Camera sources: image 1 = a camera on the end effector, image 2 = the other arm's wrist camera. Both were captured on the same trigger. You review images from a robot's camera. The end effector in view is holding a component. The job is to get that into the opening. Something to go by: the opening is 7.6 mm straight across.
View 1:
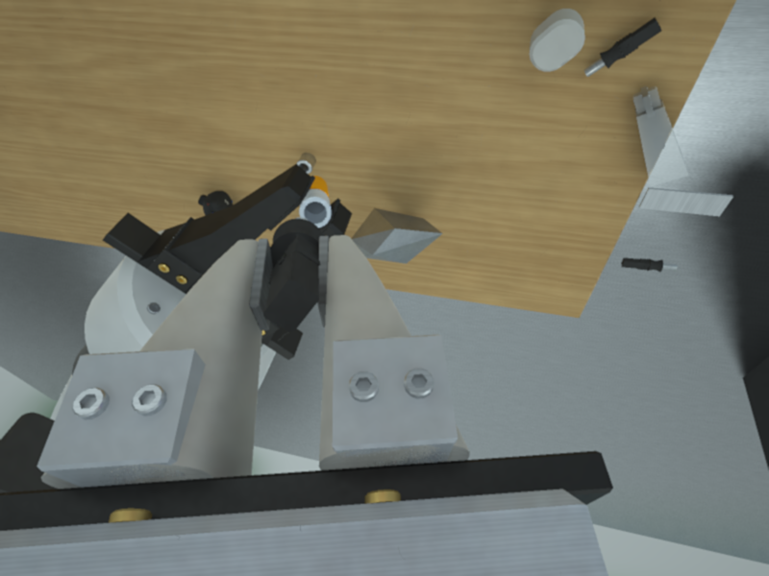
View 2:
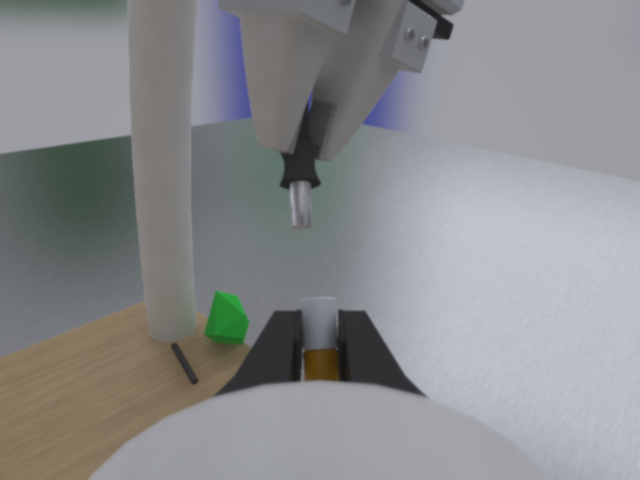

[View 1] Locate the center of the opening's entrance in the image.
(315, 212)

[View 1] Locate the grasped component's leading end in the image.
(300, 228)

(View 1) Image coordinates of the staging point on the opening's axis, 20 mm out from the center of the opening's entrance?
(315, 228)

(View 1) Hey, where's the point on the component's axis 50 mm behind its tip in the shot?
(291, 303)

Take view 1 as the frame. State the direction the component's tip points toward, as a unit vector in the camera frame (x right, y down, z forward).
[-0.15, -0.40, 0.91]

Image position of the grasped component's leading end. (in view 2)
(302, 227)

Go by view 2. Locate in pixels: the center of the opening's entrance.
(317, 298)

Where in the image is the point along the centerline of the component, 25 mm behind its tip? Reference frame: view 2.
(299, 151)

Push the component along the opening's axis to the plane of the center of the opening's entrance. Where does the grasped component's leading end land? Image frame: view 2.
(305, 298)

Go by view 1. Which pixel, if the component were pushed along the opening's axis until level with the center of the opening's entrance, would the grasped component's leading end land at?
(302, 210)

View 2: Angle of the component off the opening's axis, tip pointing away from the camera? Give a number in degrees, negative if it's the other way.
1

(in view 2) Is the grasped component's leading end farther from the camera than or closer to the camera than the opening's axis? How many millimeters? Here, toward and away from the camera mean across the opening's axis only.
closer, 2 mm

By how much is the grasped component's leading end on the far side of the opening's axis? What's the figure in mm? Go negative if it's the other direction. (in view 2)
-2

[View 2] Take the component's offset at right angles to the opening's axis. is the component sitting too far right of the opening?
no
